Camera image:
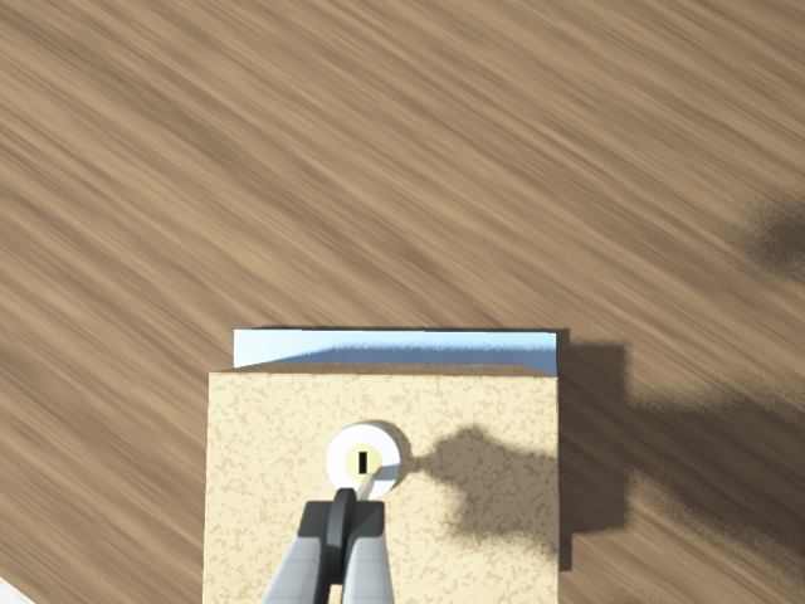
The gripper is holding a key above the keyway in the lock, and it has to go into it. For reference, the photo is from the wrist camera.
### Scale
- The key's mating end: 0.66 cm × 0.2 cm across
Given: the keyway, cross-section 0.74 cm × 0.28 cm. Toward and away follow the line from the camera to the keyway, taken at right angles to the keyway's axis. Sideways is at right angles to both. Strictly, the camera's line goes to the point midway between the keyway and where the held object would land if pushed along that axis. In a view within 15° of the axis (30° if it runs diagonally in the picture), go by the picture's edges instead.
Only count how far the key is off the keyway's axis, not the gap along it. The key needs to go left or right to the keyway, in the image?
Left
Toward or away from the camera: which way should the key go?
Toward the camera
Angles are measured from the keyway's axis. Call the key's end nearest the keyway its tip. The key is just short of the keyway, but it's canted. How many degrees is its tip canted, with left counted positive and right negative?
-2°
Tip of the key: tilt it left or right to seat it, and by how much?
Left by 2°
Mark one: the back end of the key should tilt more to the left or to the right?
right
